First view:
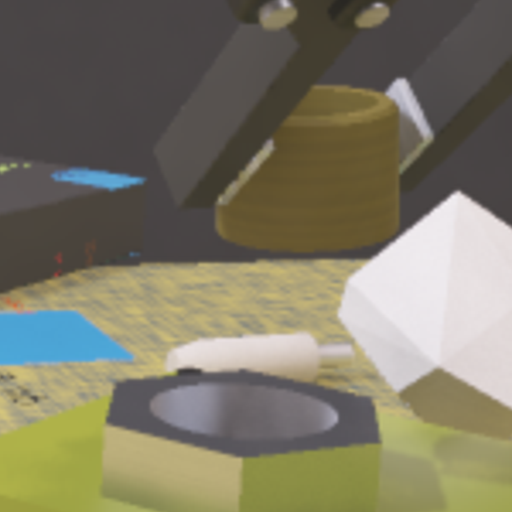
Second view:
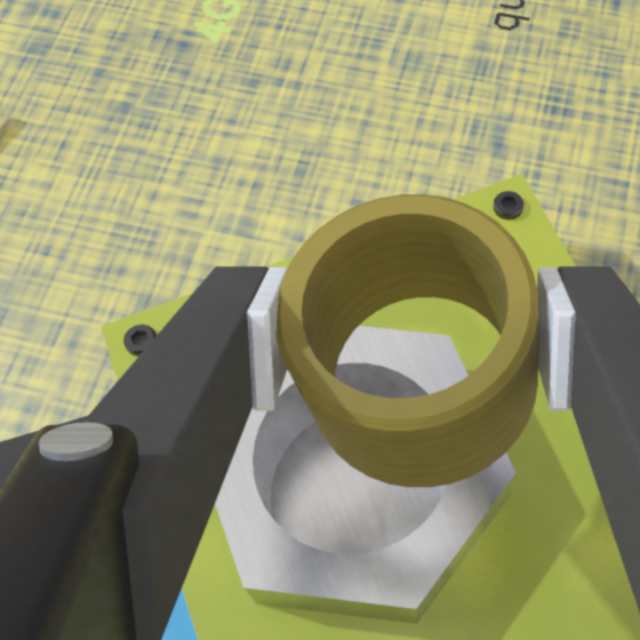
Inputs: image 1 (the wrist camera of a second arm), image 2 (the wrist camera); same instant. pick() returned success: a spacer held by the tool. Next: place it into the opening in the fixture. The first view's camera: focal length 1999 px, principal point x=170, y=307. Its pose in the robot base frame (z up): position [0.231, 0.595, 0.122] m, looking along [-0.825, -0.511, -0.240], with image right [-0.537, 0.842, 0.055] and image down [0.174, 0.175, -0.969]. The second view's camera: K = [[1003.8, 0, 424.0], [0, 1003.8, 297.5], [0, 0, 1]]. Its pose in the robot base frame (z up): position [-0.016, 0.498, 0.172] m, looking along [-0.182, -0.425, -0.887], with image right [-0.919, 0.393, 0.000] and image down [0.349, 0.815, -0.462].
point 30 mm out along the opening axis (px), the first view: x=256, y=218
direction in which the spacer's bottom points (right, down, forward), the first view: [0.03, 0.96, 0.29]
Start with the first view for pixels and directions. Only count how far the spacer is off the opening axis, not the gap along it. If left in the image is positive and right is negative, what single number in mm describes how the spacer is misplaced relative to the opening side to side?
-7.8 mm
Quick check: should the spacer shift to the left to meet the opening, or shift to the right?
It should shift to the left.
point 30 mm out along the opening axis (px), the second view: x=336, y=371
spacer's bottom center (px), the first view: x=307, y=228
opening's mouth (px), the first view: x=243, y=410
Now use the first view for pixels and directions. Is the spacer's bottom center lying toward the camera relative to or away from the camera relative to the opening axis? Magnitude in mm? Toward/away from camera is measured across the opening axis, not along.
away, 6.6 mm
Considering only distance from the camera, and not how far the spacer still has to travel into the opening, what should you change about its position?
Move it closer to the camera
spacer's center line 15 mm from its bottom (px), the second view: x=408, y=320
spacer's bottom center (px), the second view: x=422, y=376
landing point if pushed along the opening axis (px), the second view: x=423, y=451
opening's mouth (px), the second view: x=352, y=453
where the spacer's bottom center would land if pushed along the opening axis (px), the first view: x=294, y=401
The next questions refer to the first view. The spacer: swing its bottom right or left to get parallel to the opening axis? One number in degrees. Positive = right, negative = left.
-5
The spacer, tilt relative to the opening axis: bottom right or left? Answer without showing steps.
right
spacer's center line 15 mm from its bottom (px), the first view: x=306, y=131
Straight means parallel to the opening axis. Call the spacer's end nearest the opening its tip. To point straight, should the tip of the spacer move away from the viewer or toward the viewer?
toward
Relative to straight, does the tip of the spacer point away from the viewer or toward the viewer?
away
